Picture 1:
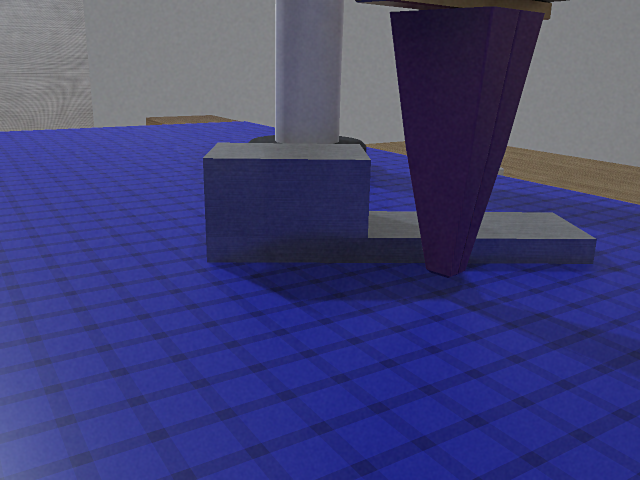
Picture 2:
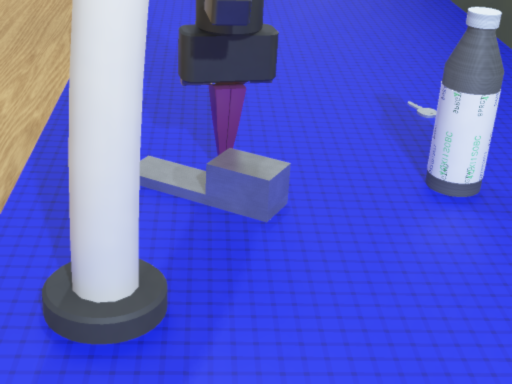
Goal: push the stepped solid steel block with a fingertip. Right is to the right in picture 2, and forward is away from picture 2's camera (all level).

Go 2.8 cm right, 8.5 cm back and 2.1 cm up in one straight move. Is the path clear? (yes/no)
no
